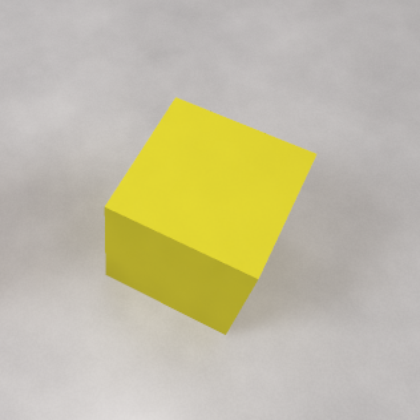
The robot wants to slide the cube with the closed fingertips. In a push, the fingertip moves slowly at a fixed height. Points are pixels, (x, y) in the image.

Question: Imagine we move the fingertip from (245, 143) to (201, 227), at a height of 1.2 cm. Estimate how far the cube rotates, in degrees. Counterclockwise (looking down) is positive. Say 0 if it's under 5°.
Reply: 0
